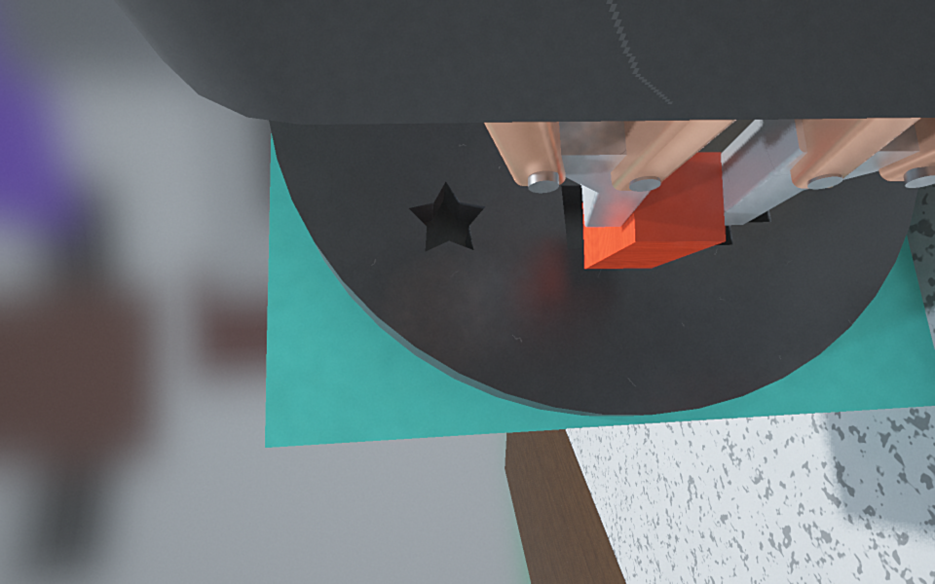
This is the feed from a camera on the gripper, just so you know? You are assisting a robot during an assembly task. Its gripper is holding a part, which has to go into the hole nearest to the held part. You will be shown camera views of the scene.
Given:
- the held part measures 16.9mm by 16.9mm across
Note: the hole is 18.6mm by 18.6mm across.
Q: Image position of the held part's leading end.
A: x=617, y=235
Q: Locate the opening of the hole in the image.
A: x=596, y=215
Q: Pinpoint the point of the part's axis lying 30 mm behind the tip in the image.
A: x=660, y=207
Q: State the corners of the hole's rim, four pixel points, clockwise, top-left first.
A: x=561, y=185, x=625, y=184, x=633, y=246, x=567, y=248
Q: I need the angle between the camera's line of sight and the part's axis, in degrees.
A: 19°
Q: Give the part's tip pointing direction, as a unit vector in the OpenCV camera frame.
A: [-0.03, 0.09, 1.00]
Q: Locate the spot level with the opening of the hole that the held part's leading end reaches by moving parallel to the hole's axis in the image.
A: x=601, y=250
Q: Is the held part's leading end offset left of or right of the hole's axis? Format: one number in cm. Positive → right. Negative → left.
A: 0.07
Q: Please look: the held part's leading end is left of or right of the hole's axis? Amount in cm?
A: Right, 0.07 cm
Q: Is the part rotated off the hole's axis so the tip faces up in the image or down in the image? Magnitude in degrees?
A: Up, 8°
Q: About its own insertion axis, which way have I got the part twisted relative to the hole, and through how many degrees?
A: Clockwise, through 2 degrees.
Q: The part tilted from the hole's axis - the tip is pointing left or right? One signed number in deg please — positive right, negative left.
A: 3
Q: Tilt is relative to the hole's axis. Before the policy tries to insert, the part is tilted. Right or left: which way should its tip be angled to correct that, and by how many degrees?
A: Left, 3 degrees
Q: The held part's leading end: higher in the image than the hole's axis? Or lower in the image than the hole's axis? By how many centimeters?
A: Lower, 1.00 cm
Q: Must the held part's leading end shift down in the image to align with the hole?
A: No
